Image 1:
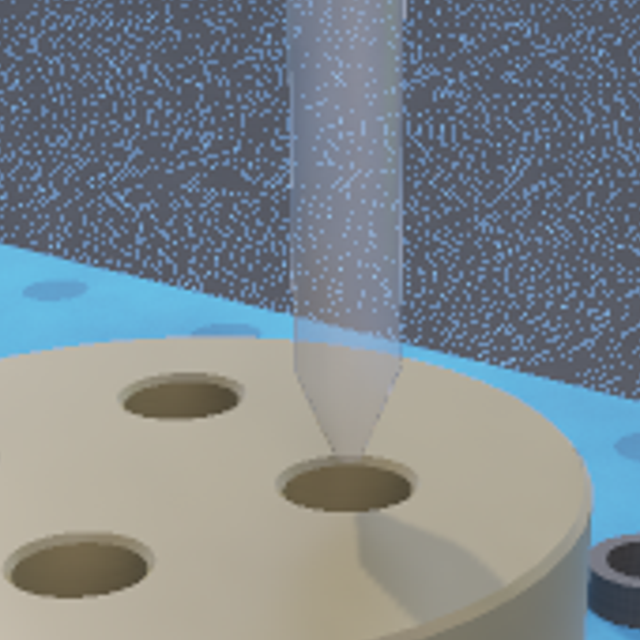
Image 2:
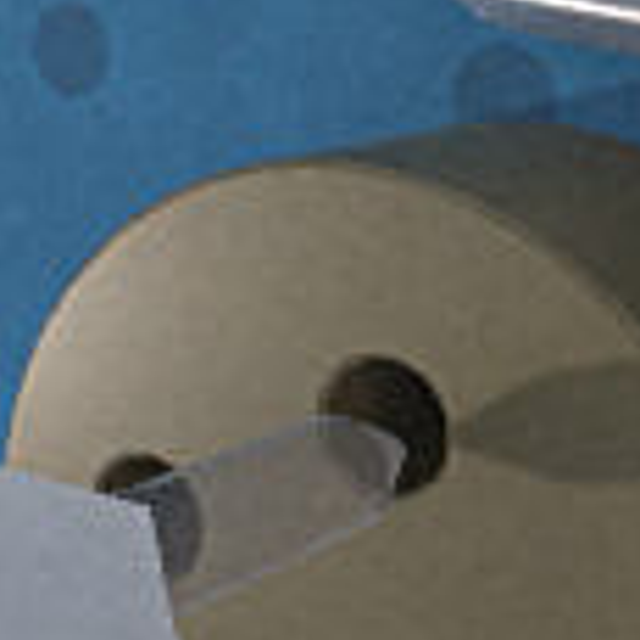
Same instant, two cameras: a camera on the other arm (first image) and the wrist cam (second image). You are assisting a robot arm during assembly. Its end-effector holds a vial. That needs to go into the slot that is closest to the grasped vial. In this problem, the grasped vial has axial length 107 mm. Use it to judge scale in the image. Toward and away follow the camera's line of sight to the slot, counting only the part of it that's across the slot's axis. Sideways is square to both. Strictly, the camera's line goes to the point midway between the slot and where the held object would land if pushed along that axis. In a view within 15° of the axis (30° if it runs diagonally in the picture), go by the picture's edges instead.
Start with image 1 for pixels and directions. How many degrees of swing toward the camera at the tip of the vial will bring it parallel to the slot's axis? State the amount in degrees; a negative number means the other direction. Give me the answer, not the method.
0
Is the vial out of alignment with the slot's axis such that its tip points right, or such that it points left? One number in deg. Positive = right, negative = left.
0
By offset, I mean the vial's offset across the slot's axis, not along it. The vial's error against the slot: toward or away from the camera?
Toward
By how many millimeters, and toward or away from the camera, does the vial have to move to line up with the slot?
4.7 mm away from the camera.
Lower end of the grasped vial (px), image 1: (348, 457)
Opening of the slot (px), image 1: (347, 482)
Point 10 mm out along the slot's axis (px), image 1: (347, 414)
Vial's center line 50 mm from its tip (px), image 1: (345, 80)
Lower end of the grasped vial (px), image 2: (392, 449)
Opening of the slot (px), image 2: (382, 429)
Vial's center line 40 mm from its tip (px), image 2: (207, 528)
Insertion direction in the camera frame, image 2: [0.66, -0.09, 0.75]
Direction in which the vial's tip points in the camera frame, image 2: [0.66, -0.09, 0.75]
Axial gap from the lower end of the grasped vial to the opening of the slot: 0.57 cm
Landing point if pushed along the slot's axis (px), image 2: (415, 440)
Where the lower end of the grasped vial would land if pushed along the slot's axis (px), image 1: (348, 496)
